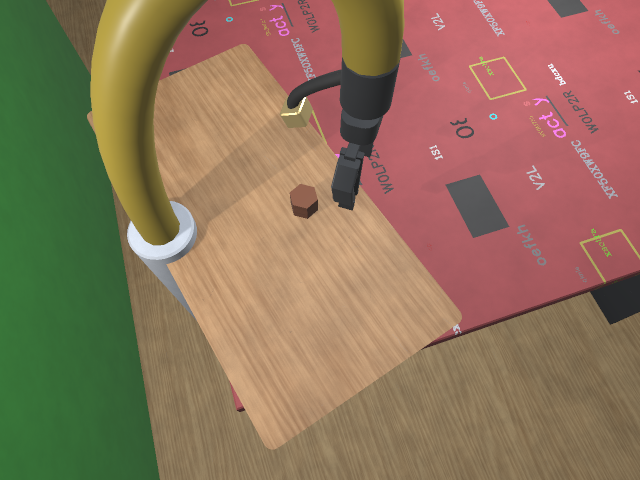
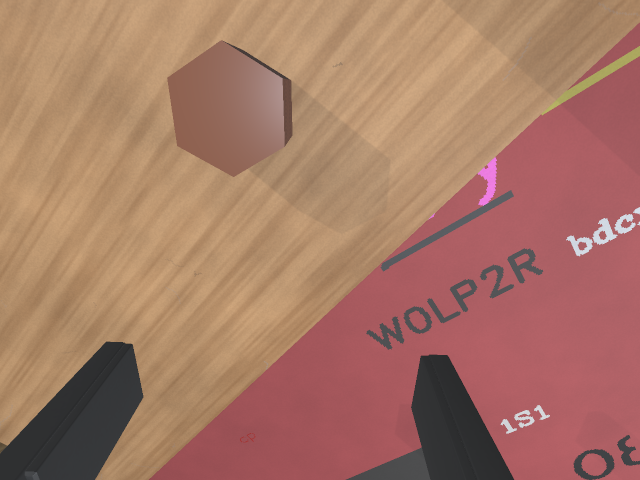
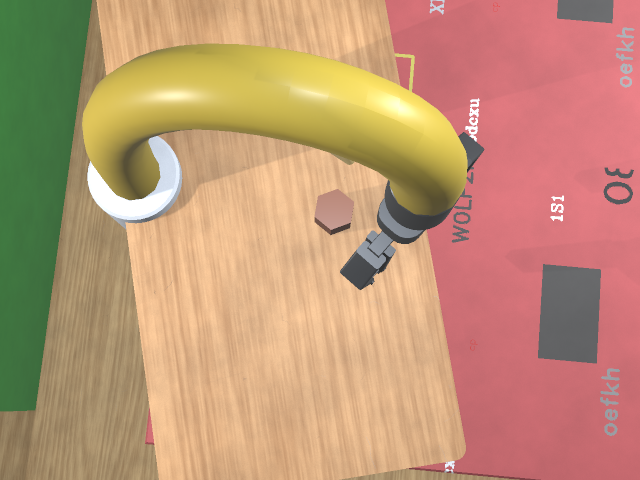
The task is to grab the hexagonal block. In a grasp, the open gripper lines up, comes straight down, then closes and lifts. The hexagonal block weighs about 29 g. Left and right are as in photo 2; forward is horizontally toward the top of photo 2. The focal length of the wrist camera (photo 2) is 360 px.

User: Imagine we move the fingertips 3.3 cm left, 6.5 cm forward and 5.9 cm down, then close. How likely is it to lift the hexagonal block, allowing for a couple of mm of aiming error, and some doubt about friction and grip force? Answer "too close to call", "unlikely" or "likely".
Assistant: likely

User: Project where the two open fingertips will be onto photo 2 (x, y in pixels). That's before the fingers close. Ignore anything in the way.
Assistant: (90, 107) and (302, 116)

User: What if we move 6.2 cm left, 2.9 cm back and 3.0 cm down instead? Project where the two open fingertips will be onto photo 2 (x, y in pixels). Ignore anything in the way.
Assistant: (32, 369) and (229, 377)
